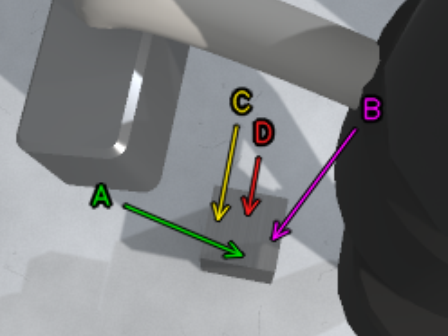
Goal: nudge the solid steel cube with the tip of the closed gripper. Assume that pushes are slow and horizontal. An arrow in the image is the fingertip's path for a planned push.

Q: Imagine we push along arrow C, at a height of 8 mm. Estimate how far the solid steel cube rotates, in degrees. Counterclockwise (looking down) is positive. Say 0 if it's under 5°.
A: 31
